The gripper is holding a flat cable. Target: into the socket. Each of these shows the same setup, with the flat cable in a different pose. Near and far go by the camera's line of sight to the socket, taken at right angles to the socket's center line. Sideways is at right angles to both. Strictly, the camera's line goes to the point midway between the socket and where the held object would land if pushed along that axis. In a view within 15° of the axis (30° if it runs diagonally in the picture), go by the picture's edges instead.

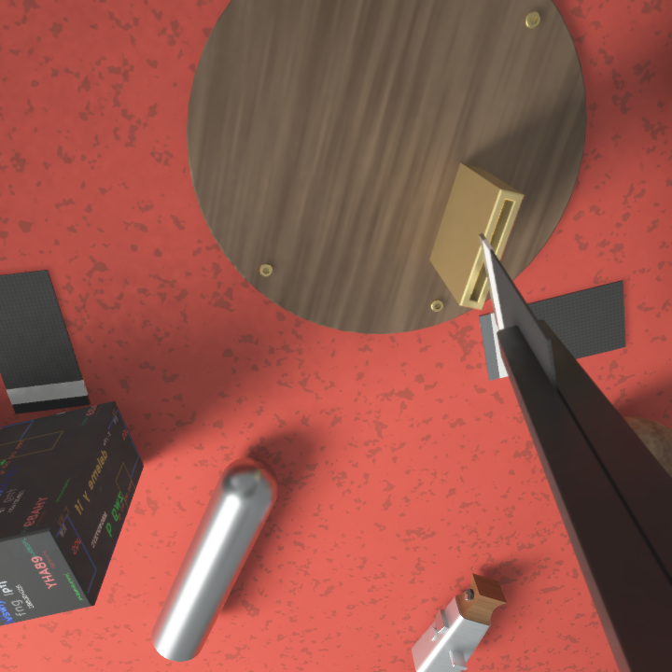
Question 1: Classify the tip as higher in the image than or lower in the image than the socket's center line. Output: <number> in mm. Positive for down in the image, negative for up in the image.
5.6

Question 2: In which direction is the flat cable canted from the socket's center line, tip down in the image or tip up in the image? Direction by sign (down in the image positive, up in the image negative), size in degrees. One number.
-6

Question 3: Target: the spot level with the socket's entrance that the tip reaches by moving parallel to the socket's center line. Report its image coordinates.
(483, 273)

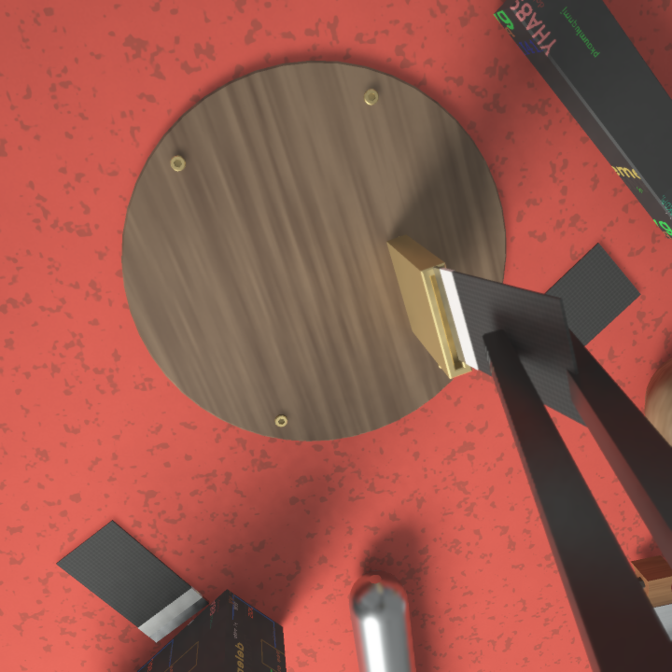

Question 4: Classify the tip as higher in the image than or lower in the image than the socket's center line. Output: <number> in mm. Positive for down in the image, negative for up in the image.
-2.9

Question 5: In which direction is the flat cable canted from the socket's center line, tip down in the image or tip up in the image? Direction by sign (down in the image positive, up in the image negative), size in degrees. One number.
6

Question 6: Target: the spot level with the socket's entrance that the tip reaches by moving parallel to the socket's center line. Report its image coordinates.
(446, 312)

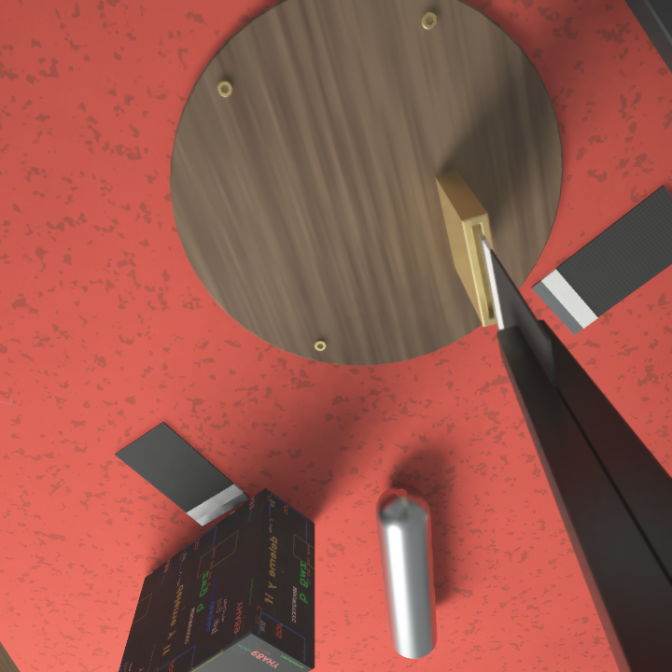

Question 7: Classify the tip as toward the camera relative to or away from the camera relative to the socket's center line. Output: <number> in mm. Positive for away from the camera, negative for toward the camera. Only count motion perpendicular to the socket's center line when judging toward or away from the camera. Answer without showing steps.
0.0

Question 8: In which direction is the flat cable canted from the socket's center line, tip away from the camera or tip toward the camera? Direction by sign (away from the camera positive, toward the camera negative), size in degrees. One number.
0

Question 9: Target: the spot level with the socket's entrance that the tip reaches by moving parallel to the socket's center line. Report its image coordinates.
(485, 273)

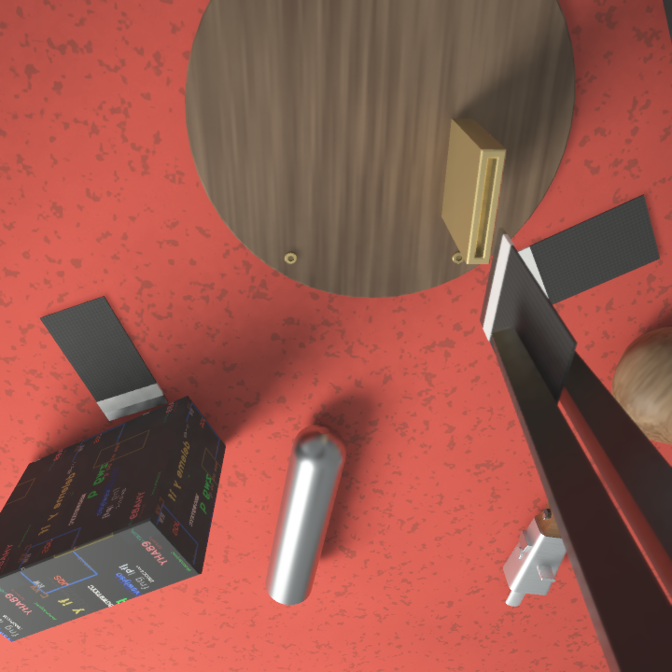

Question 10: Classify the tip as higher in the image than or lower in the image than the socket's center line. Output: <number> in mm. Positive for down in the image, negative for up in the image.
11.4

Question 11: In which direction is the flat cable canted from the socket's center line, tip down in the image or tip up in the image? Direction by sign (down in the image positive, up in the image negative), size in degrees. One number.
-2

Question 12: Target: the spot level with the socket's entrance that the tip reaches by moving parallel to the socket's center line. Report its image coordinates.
(475, 249)

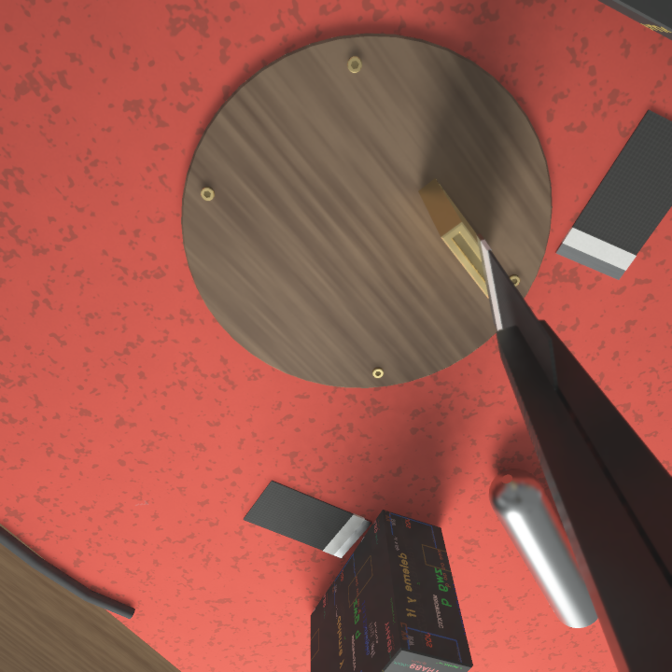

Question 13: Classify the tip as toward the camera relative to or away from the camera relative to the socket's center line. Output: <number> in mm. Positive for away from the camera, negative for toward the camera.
-2.7

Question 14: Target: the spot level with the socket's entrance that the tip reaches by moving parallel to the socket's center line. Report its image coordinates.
(478, 266)

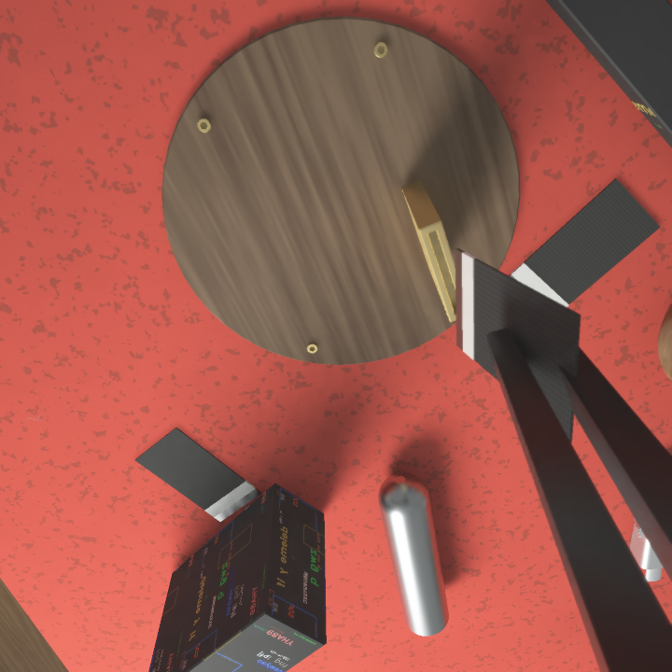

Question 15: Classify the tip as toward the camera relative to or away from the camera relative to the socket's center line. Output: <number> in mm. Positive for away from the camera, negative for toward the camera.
-3.0

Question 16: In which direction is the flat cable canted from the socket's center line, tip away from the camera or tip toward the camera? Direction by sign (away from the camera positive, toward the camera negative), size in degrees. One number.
2

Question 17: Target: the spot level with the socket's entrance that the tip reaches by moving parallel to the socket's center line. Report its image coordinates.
(443, 265)

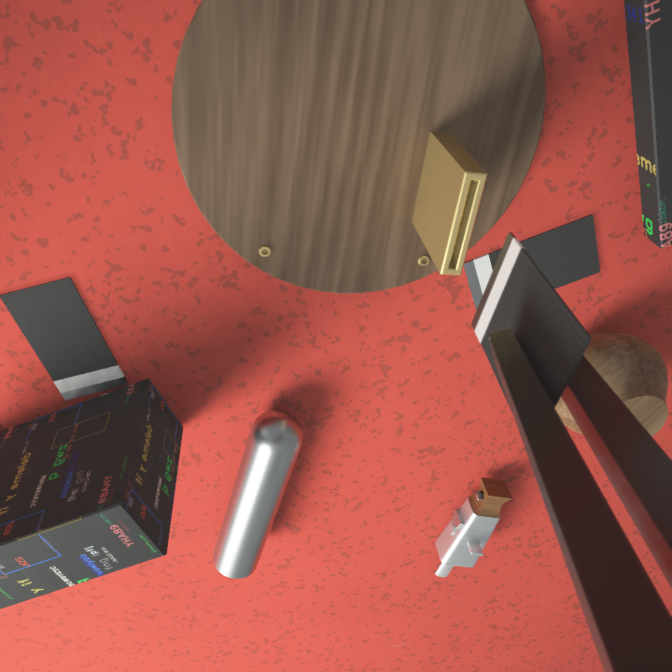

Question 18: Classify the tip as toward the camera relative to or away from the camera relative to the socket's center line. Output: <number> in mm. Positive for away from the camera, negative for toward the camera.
1.6

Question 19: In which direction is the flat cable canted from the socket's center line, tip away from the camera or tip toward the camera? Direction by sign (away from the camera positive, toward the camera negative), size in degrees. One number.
6

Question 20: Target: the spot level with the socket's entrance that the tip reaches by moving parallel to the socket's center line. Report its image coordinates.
(460, 234)

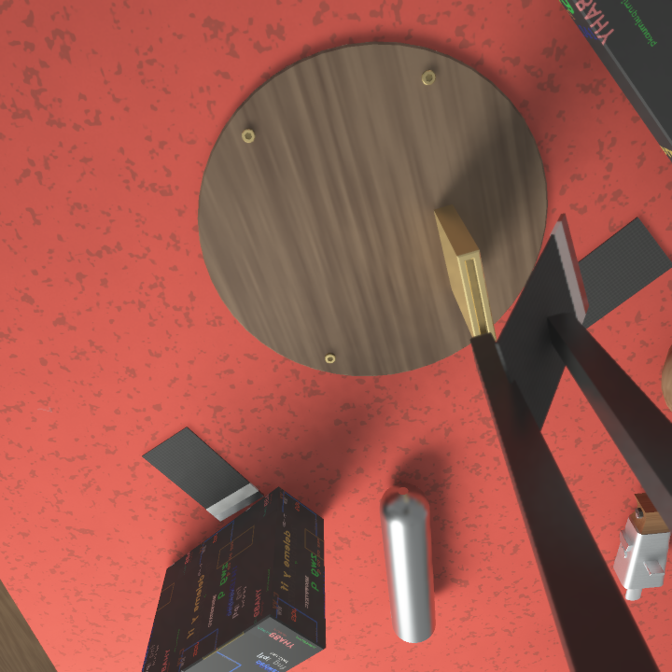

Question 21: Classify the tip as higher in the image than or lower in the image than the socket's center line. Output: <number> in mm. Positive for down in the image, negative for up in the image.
-23.7

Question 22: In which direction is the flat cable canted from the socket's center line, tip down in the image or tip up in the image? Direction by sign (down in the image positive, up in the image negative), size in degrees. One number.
-11

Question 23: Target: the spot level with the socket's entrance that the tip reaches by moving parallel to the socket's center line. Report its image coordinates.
(542, 224)
